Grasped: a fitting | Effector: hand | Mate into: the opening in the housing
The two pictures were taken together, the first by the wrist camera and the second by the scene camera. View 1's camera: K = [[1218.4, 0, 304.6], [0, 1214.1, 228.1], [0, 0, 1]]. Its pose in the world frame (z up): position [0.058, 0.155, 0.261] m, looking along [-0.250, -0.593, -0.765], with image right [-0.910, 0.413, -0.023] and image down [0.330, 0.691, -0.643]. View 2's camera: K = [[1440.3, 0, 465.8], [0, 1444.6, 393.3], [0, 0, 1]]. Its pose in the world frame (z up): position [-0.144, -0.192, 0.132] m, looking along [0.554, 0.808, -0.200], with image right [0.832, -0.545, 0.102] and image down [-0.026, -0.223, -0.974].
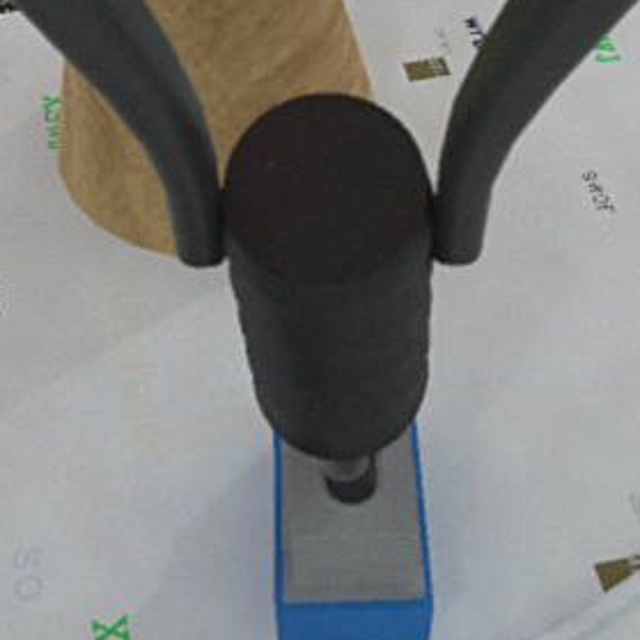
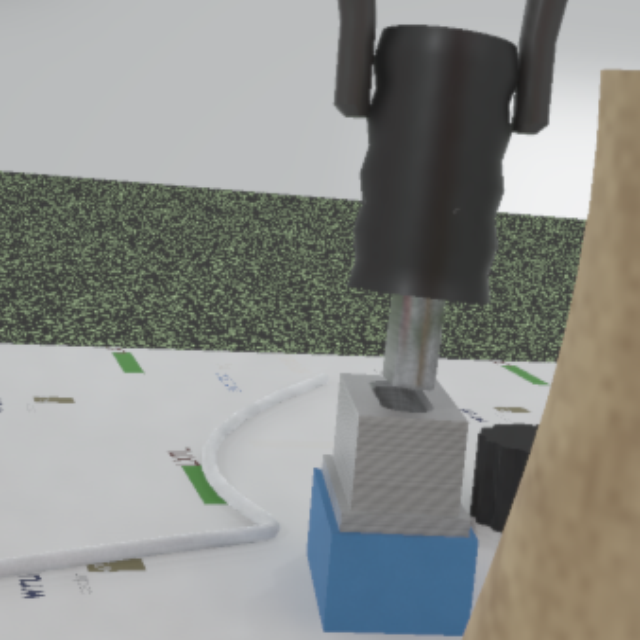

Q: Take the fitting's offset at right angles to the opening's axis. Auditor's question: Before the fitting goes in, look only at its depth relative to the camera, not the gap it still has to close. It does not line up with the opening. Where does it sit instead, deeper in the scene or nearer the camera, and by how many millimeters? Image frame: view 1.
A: Deeper in the scene, 2.0 mm

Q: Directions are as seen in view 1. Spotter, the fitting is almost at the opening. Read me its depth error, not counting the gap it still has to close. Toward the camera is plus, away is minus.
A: -2.0 mm

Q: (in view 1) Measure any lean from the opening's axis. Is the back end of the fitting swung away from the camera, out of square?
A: No

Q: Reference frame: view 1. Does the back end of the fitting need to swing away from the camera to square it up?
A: Yes

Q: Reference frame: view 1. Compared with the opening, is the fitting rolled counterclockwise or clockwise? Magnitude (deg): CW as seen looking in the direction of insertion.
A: 2° clockwise

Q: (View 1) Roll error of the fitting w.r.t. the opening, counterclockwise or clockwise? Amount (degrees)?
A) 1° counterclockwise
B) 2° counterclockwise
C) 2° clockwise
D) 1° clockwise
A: C

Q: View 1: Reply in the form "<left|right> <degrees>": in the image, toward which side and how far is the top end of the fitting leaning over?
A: left 2

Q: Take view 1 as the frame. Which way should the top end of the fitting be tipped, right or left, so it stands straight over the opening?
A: It should be tipped right.

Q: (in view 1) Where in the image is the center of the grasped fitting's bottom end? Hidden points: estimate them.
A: (343, 411)

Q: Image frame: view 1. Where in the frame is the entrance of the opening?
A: (348, 431)

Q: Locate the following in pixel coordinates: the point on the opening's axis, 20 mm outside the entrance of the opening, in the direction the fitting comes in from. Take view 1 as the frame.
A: (349, 369)

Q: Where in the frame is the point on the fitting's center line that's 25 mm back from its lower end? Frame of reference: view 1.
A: (338, 344)

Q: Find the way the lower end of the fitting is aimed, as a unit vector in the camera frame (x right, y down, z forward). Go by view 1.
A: [0.06, 0.56, 0.83]

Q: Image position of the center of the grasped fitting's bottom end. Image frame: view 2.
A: (407, 382)

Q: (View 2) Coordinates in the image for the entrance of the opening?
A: (400, 395)

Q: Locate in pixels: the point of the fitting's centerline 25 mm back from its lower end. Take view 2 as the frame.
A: (422, 259)

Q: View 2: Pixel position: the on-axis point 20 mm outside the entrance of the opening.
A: (409, 299)

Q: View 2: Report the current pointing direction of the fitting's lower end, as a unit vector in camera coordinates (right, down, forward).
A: [-0.12, 0.99, 0.09]

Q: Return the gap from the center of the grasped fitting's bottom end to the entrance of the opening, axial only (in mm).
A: 3.3

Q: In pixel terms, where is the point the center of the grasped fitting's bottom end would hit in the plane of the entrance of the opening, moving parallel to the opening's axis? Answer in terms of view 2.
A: (406, 398)

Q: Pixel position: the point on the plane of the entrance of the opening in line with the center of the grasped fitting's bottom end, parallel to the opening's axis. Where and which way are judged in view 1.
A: (343, 421)
